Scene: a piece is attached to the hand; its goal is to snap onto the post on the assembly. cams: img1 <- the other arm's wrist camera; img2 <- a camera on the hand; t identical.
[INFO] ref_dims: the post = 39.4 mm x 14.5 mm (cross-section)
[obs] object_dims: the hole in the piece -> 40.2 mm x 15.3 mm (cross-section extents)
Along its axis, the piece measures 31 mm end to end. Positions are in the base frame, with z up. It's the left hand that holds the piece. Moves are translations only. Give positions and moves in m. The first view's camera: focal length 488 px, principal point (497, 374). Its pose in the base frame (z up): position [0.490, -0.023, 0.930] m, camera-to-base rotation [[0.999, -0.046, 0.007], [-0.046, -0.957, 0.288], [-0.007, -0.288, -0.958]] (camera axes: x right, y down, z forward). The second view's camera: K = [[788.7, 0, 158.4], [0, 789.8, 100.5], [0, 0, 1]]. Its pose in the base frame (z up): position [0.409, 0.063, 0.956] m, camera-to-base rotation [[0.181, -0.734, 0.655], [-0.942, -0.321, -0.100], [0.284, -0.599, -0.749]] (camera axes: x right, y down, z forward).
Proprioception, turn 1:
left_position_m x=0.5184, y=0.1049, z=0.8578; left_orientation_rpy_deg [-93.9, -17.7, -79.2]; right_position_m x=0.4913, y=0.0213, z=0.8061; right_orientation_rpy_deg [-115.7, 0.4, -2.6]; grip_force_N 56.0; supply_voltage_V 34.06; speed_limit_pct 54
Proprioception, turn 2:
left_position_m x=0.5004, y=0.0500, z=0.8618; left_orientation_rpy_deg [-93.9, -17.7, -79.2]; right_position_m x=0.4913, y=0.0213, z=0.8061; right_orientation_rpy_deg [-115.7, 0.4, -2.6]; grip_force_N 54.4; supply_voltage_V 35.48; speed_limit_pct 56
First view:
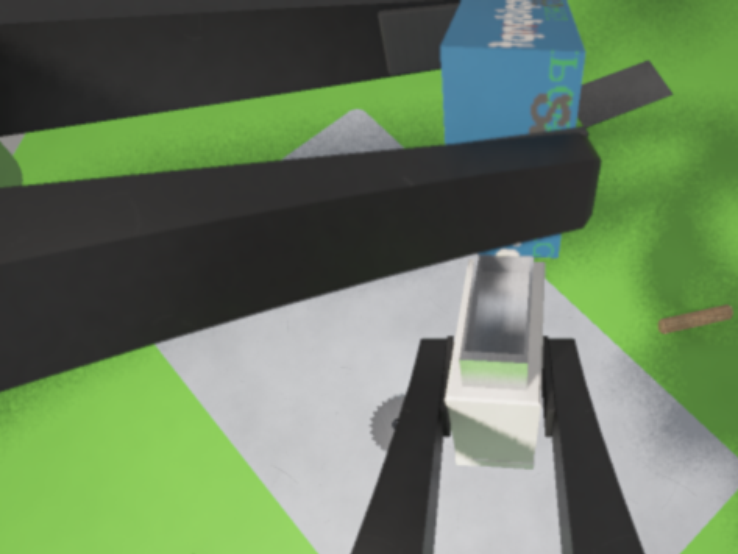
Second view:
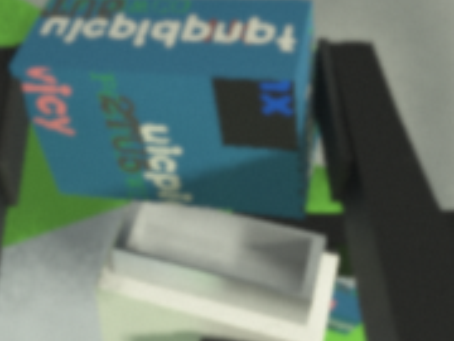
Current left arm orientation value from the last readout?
[-93.9, -17.7, -79.2]
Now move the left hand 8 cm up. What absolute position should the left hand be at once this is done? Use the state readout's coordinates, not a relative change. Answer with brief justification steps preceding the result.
Now at x=0.5004, y=0.0500, z=0.8618
Move by x=0.0000, y=0.0000, z=0.0800
x: 0.5004 + 0.0000 = 0.5004
y: 0.0500 + 0.0000 = 0.0500
z: 0.8618 + 0.0800 = 0.9418
=> x=0.5004, y=0.0500, z=0.9418
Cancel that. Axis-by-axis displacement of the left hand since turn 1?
x=-0.0180, y=-0.0549, z=0.0040
